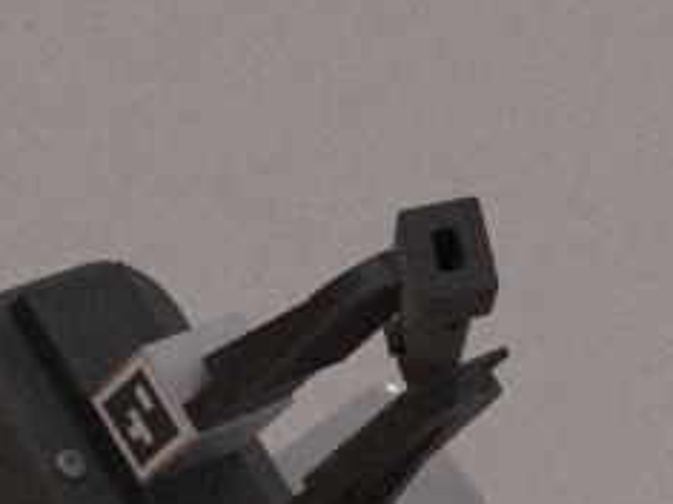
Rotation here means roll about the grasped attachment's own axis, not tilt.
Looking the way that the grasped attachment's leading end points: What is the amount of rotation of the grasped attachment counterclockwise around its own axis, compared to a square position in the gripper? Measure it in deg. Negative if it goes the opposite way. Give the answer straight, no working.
18
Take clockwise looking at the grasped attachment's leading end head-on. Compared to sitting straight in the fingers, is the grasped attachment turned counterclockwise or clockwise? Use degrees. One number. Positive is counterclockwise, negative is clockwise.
-18
